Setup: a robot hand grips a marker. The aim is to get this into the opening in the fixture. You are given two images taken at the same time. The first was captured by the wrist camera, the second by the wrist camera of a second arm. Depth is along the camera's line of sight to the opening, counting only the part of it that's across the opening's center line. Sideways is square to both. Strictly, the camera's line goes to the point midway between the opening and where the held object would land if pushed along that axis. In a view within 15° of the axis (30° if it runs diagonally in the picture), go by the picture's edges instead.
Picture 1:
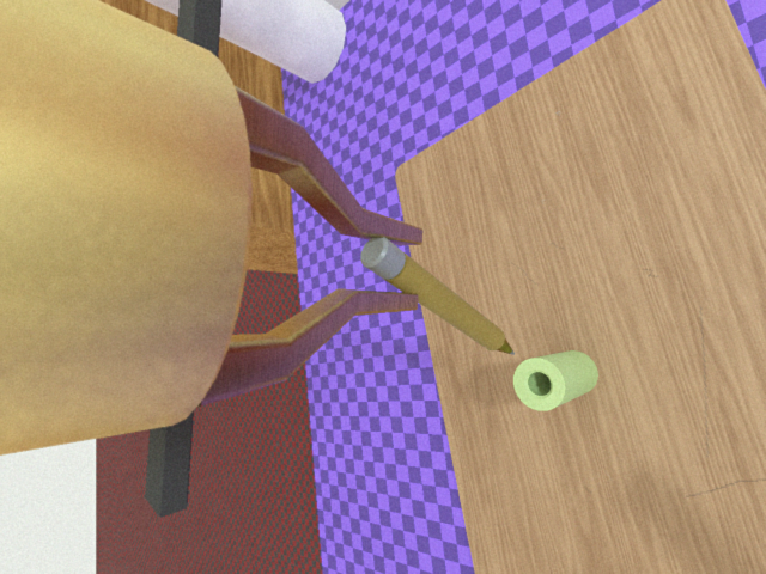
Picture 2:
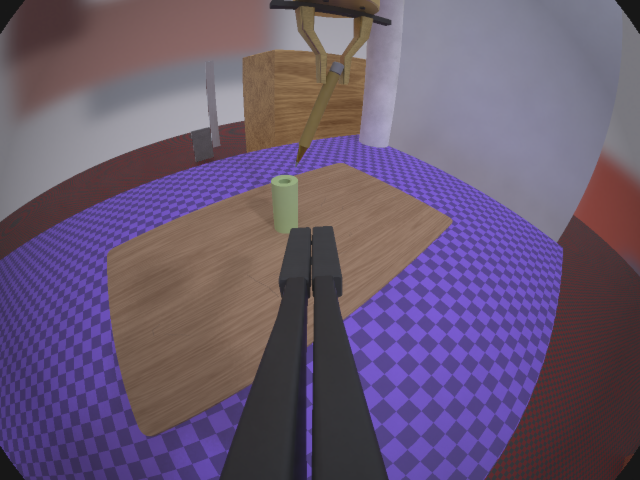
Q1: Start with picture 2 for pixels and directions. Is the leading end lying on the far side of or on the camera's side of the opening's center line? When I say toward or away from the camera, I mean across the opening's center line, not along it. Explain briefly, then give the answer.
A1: Picture 2: leading end at (295, 167), opening at (284, 180)
Picture 1: leading end at (513, 353), opening at (538, 384)
Let g be the gap along the axis, d the offset away from picture 2's camera, and s the offset to the right in picture 2
s ≈ 10.7 mm
In picture 2 it looks 12.5 mm out along the axis: 0.9 g + 0.43 d - 0.01 s = 12.5
In picture 1 it looks -16.9 mm across the axis (down is positive): -0.7 d - 0.72 s = -16.9
Solving: g = 7.7 mm, d = 13.1 mm
Answer: Far side
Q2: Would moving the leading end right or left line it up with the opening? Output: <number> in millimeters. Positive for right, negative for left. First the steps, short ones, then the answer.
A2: Leading end at (295, 167), opening at (284, 180)
Gap along the axis ≈ 7.6 mm
Pushed straight in, it lands at (295, 174)
Its miss has a component of 11.1 px right
Scale that way ≈ 1.04 px/mm
Offset = 11.1 / 1.04 = 10.7 mm
Answer: -10.7
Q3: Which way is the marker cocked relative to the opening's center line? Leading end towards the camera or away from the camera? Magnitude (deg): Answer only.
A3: Towards, 7°
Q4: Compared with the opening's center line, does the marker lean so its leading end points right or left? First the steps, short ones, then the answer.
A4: Leading end at (295, 167)
50 mm back along its center line: (314, 119)
If it were straight, that would be at (296, 117)
The difference has a component of 19.0 px right
At about 1.11 px/mm, that's 19.0 / 1.11 = 17.1 mm
Its rear end leans asin(17.1 / 50) = 20° that way, so its leading end points left
Answer: Left
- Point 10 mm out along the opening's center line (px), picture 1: (529, 386)
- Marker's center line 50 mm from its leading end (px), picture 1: (464, 317)
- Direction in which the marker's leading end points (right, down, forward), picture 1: [0.62, 0.41, 0.67]
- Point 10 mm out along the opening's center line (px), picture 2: (284, 170)
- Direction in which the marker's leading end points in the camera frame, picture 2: [-0.37, 0.80, 0.47]
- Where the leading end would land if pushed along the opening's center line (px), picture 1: (520, 352)
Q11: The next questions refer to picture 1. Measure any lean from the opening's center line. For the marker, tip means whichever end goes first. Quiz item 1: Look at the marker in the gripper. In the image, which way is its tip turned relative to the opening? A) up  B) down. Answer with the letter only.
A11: B
